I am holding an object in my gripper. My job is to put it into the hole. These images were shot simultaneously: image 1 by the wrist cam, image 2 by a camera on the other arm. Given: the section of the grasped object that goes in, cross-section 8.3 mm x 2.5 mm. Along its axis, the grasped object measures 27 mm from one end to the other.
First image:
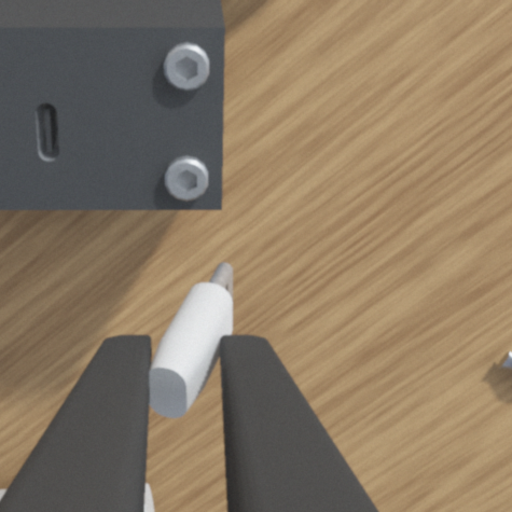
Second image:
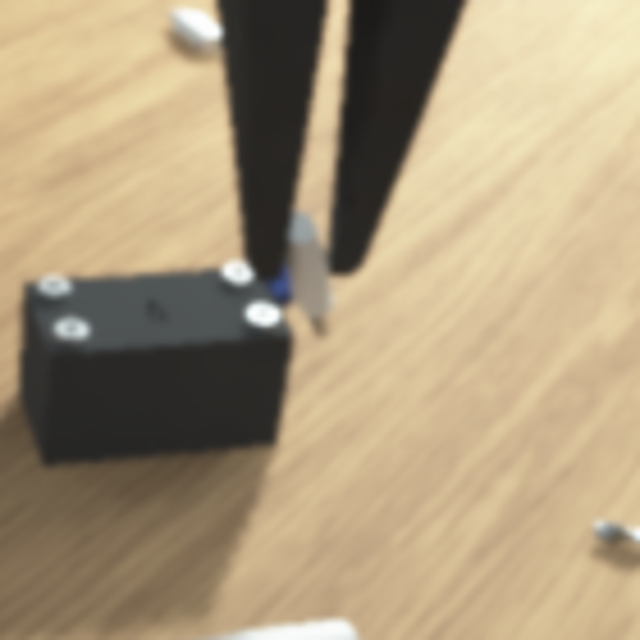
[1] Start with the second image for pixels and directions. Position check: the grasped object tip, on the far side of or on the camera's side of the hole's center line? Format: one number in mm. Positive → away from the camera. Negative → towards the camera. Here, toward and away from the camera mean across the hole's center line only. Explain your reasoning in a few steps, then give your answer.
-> The second image: leading end at (317, 324), hole at (155, 311)
The first image: leading end at (225, 284), hole at (47, 132)
Let g be the gap along the axis, d the offset away from the second image's camera, and s the offset to the right in the second image
s ≈ 32.7 mm
In the second image it looks 0.5 mm out along the axis: 0.85 g + 0.52 d - 0.03 s = 0.5
In the first image it looks 10.9 mm out along the axis: 0.32 g - 0.95 d - 0.04 s = 10.9
Solving: g = 8.0 mm, d = -10.2 mm
Answer: -10.2
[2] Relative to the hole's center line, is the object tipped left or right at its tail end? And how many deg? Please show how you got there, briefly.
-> Leading end at (317, 324)
20 mm back along its center line: (304, 252)
If it were straight, that would be at (331, 236)
The difference has a component of 25.3 px left
At about 5.25 px/mm, that's 25.3 / 5.25 = 4.8 mm
Its tail end leans asin(4.8 / 20) = 14° that way, so its leading end points right
Answer: 14° left
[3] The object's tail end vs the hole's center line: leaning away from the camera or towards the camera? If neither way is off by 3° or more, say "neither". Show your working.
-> If it were straight, the object would be seen about 59° from end-on
It's seen about 44° from end-on
Its tail end leans 59 - 44 = 15° towards the camera, so its leading end points away from the camera
Answer: towards
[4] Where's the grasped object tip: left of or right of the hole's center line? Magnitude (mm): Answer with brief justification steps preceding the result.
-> Leading end at (317, 324), hole at (155, 311)
Gap along the axis ≈ 8.0 mm
Pushed straight in, it lands at (312, 358)
Its miss has a component of 161.0 px right
Scale that way ≈ 4.93 px/mm
Offset = 161.0 / 4.93 = 32.7 mm
Answer: 32.7 mm right
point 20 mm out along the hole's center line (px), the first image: (29, 177)
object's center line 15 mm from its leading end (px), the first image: (194, 342)
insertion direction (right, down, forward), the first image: [0.00, -0.44, 0.90]
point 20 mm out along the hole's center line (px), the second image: (163, 226)
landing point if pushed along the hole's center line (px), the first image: (223, 263)
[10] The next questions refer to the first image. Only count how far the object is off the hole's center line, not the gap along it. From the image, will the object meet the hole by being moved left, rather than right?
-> Yes
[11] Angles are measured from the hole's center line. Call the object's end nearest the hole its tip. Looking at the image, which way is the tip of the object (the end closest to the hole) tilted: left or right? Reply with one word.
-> right
